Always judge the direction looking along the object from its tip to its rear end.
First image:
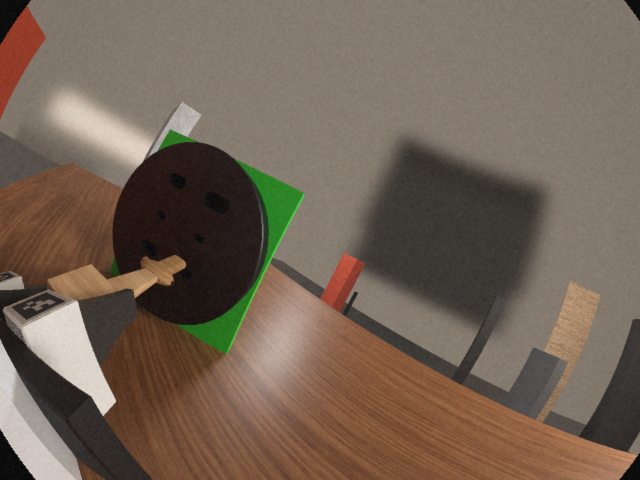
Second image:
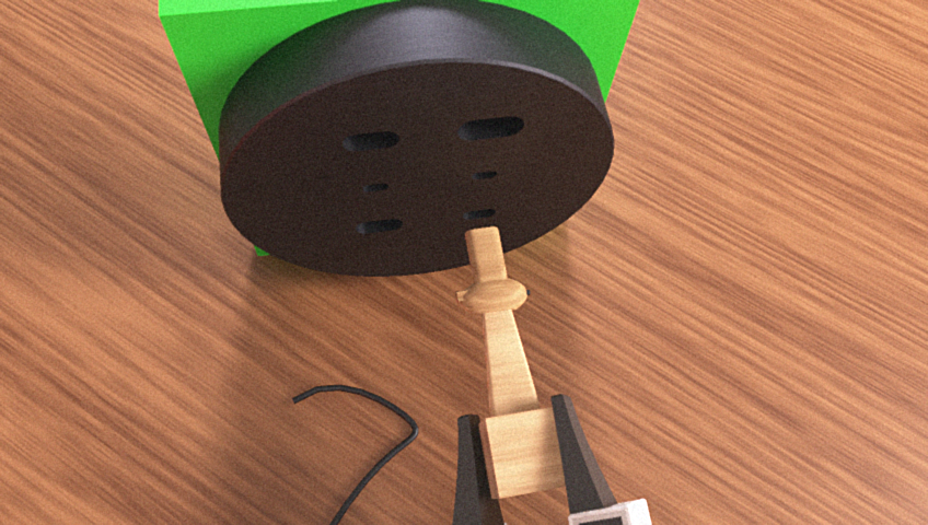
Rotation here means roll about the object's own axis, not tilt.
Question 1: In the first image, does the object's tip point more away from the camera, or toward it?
away
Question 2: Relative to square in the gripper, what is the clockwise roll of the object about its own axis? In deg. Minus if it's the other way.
-27
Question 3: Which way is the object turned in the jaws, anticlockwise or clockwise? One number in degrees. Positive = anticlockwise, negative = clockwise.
27
